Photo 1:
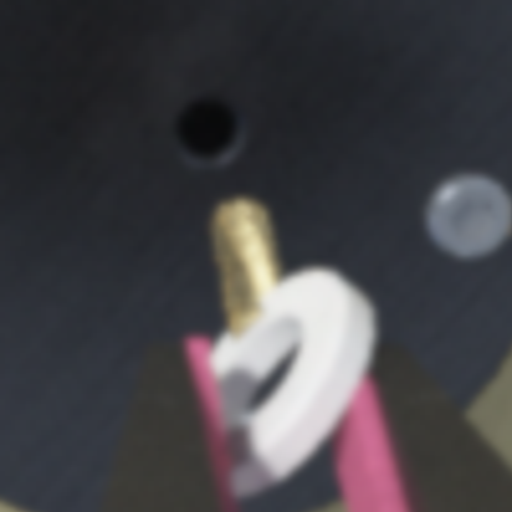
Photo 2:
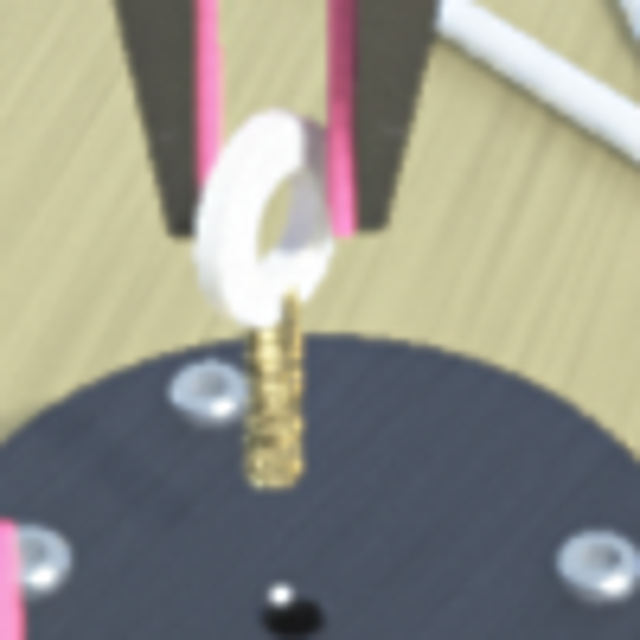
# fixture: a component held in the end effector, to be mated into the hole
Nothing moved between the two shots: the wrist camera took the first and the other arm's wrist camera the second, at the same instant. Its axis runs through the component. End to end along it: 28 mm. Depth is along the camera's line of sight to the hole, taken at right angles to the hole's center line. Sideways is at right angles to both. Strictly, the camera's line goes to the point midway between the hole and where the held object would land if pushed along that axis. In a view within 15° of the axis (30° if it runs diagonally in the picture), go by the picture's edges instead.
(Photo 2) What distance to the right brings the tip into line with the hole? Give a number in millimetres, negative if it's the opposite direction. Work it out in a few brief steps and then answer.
Tip at (273,474), hole at (293,614)
Gap along the axis ≈ 10.7 mm
Pushed straight in, it lands at (274,580)
Its miss has a component of 18.9 px to the left
Scale that way ≈ 13.35 px/mm
Offset = 18.9 / 13.35 = 1.4 mm
Answer: 1.4
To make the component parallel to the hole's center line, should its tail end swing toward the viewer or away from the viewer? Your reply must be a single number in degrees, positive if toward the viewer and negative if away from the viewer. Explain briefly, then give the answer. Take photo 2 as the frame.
If it were straight, the component would be seen about 48° from end-on
It's seen about 59° from end-on
Its tail end leans 59 - 48 = 11° away from the viewer, so its tip points toward the viewer
Answer: 11
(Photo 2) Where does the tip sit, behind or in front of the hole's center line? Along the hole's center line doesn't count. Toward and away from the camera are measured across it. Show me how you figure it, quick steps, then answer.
Photo 2: tip at (273,474), hole at (293,614)
Photo 1: tip at (240,223), hole at (208,131)
Let g be the gap along the axis, d the offset away from photo 2's camera, and s the offset to the right in photo 2
s ≈ -1.4 mm
In photo 2 it looks 10.3 mm out along the axis: 0.72 g + 0.7 d = 10.3
In photo 1 it looks 6.7 mm out along the axis: 0.28 g + 0.85 d - 0.45 s = 6.7
Solving: g = 10.8 mm, d = 3.6 mm
Answer: behind
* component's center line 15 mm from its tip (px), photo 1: (263,333)
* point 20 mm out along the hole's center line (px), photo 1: (242,210)
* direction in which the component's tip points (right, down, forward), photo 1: [0.00, -0.52, 0.85]
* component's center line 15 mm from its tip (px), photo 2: (272,291)
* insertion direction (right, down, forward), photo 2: [0.00, 0.73, 0.68]
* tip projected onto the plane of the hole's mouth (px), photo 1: (222,181)
